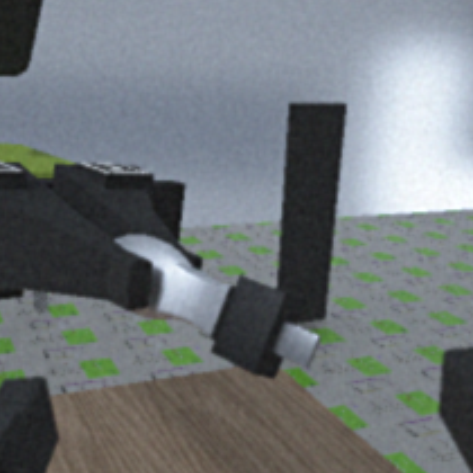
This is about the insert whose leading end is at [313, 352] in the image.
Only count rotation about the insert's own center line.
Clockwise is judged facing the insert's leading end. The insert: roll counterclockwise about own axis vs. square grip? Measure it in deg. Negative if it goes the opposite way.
-19
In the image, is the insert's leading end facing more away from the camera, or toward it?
toward
